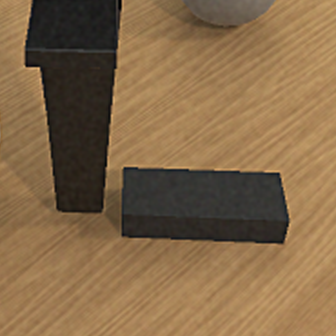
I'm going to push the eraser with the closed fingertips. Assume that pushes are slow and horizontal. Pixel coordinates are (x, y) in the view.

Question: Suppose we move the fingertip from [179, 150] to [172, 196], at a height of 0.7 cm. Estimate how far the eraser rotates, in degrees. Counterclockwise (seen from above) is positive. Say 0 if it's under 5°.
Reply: 13
